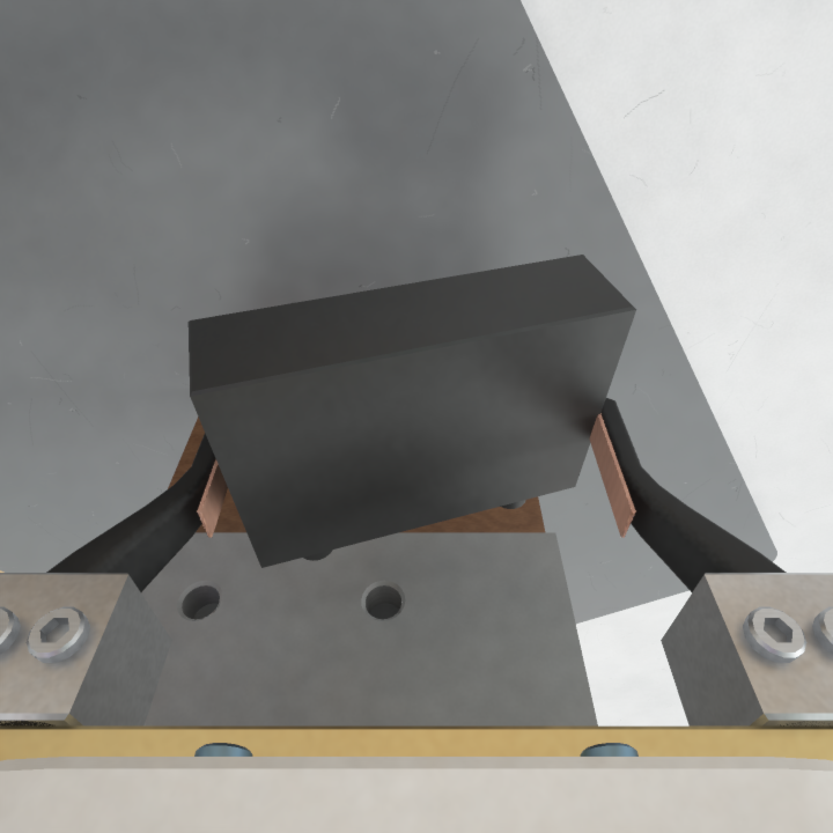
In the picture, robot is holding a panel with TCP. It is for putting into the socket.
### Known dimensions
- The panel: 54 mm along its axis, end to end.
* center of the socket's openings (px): [291, 600]
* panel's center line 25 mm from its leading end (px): [415, 444]
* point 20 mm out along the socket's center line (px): [277, 552]
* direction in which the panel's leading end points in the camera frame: [0.00, 0.69, 0.72]
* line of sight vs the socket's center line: 31°
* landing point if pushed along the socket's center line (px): [415, 575]

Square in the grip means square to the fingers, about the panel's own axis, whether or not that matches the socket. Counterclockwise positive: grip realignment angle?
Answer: -17°

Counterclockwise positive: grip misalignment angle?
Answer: +17°

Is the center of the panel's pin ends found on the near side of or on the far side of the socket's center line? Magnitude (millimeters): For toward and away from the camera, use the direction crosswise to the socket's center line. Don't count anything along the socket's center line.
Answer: 0.1 mm to the far side

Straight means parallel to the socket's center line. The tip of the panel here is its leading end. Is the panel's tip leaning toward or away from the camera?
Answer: It's leaning away from the camera.

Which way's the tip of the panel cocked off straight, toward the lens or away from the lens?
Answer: Away

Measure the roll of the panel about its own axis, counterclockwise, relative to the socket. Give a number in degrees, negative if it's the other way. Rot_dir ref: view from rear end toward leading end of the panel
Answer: 17

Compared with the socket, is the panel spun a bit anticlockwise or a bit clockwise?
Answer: anticlockwise

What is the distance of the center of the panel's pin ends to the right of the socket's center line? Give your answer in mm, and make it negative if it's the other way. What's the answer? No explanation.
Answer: 30.1

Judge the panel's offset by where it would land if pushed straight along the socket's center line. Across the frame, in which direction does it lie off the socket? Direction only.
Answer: right
